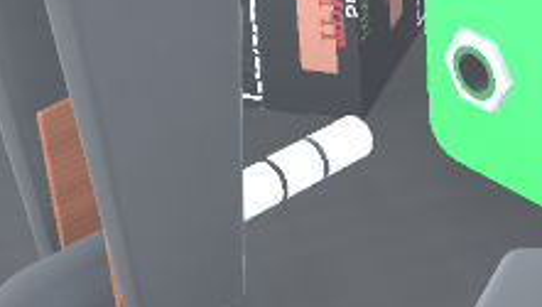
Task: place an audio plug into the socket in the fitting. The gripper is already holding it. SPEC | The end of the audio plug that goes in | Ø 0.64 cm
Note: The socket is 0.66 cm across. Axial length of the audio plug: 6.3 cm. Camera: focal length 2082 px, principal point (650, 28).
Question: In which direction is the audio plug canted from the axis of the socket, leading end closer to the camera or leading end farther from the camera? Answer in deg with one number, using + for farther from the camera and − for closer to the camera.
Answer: 0
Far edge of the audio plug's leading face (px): (354, 136)
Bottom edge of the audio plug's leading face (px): (369, 146)
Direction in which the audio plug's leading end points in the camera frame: [0.66, -0.36, 0.66]
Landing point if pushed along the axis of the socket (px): (474, 73)
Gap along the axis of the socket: 0.023 m
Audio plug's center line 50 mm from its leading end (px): (73, 286)
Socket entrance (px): (474, 72)
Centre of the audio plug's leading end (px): (361, 132)
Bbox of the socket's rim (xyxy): [458, 52, 489, 92]
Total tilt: 0°
